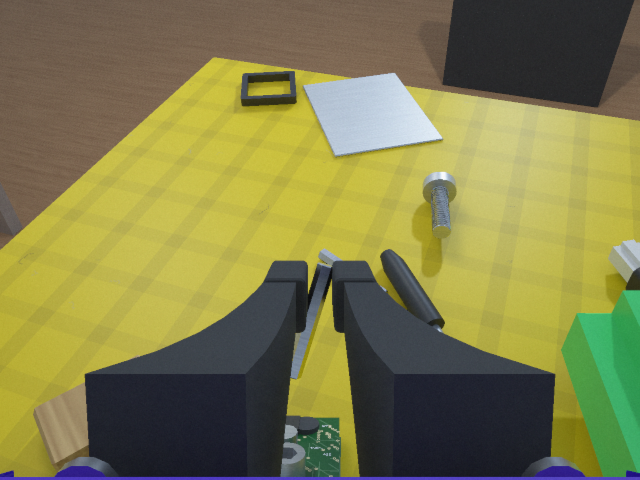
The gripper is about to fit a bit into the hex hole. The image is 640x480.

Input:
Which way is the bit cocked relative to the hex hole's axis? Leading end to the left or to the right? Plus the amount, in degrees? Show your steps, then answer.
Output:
Leading end at (292, 376)
30 mm back along its center line: (322, 279)
If it were straight, that would be at (290, 278)
The difference has a component of 31.7 px to the right
At about 3.48 px/mm, that's 31.7 / 3.48 = 9.1 mm
Its tail end leans asin(9.1 / 30) = 18° that way, so its leading end points to the left
Answer: Left, 18 degrees
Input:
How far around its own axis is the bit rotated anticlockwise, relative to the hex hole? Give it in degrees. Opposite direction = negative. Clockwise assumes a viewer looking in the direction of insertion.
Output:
+2
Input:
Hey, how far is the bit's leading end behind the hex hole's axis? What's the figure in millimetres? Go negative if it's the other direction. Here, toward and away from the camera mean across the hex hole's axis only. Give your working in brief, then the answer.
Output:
Leading end at (292, 376), hex hole at (286, 453)
Gap along the axis ≈ 10.6 mm
Pushed straight in, it lands at (292, 409)
Its miss has a component of 43.6 px away from the viewer
Scale that way ≈ 1.92 px/mm
Offset = 43.6 / 1.92 = 22.7 mm
Answer: +22.7
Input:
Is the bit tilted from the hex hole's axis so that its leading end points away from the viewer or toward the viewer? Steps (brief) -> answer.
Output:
If it were straight, the bit would be seen about 64° from end-on
It's seen about 72° from end-on
Its tail end leans 72 - 64 = 8° away from the viewer, so its leading end points toward the viewer
Answer: Toward
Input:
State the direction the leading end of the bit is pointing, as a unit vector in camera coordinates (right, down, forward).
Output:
[-0.29, 0.95, 0.08]
